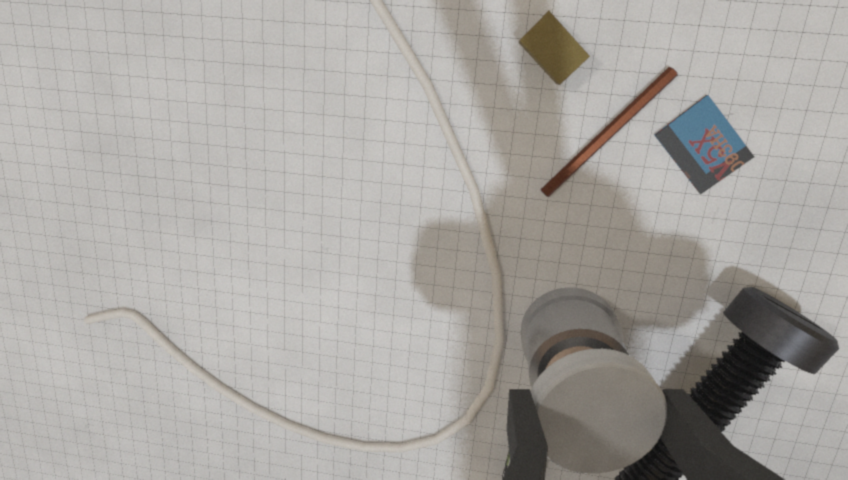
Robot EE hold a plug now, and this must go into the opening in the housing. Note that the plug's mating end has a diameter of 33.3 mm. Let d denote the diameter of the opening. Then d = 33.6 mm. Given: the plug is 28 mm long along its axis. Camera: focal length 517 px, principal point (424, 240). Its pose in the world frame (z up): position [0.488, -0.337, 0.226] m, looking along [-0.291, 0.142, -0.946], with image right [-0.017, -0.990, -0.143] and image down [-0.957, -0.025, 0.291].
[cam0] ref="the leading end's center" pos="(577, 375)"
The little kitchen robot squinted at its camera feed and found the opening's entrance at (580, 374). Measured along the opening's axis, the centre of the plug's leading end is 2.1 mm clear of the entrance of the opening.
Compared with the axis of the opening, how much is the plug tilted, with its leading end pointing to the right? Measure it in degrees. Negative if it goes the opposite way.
-7
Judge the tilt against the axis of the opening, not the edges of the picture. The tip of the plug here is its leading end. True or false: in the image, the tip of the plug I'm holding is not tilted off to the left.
False
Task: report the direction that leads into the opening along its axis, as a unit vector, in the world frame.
[0.00, 0.00, -1.00]
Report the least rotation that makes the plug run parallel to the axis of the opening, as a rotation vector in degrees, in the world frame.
[-8, 3, 0]
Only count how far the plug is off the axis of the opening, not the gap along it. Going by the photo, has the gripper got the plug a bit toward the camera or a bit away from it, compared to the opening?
A bit toward the camera, 1.4 mm.
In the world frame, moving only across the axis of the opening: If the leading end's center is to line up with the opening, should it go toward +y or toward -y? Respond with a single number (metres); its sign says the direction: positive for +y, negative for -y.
-0.0016
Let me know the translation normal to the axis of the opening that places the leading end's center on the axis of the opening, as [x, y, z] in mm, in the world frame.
[-1.0, -1.6, 0.0]
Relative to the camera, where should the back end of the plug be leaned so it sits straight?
Toward the camera
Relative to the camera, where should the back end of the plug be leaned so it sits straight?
Toward the camera
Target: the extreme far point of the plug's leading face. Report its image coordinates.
(583, 401)
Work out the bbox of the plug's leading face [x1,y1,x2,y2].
[544, 346, 610, 402]
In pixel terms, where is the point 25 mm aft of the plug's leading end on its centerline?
(597, 416)
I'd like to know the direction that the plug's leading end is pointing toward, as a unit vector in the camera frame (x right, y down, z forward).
[0.00, -0.33, 0.94]
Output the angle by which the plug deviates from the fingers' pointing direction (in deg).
0°
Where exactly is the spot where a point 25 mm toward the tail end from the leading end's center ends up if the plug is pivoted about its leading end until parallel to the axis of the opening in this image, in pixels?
(587, 413)
